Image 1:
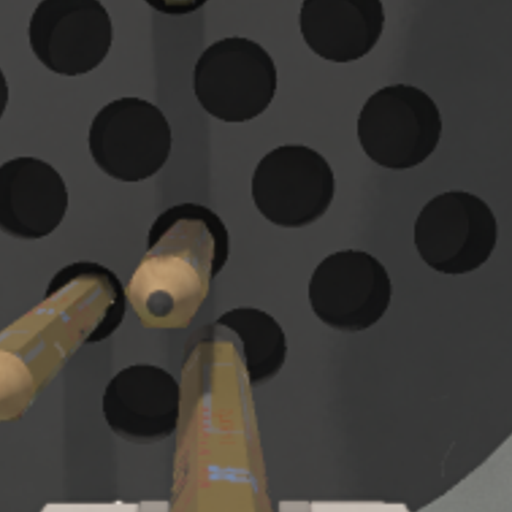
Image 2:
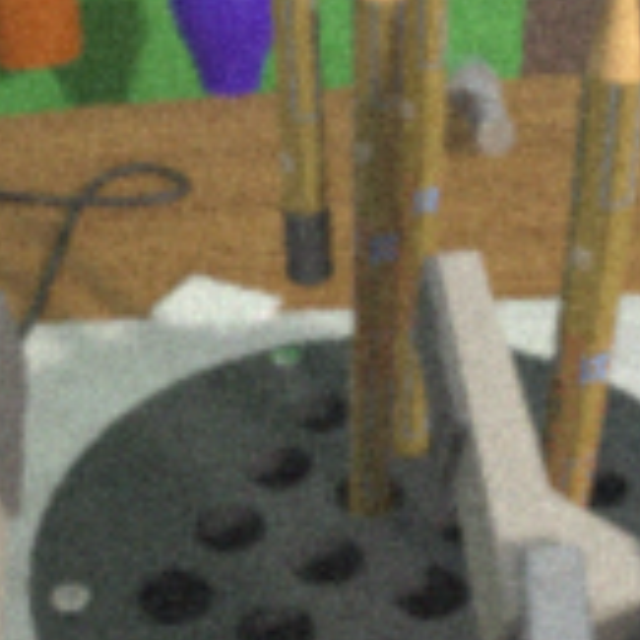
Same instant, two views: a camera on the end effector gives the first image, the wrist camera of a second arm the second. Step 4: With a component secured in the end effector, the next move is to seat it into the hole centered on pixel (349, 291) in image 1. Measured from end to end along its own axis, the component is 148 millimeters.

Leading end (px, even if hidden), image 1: (213, 352)
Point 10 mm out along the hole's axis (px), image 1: (355, 295)
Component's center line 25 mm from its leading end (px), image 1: (215, 384)
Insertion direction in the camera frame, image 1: [0.03, -0.14, 0.99]
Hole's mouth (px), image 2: (230, 527)
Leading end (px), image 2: (310, 278)
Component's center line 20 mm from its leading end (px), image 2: (304, 177)
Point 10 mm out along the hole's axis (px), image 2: (227, 488)
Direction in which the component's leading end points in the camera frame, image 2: [0.06, 0.86, 0.50]
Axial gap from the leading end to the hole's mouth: 44.8 mm
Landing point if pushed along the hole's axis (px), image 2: (313, 469)
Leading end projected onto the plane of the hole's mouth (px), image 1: (215, 321)

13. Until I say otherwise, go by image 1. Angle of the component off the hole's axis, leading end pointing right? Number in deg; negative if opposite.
-0.8

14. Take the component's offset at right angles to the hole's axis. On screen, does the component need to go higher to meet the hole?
Yes

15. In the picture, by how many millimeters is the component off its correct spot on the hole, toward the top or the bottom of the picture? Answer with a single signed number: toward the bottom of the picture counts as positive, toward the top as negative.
+5.3 mm

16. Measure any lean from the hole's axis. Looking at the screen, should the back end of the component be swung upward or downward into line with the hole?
upward

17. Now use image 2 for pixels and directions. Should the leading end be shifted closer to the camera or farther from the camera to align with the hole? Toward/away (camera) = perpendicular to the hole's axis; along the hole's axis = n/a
Closer

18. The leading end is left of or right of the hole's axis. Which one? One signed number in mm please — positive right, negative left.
16.9

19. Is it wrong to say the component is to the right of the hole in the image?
No
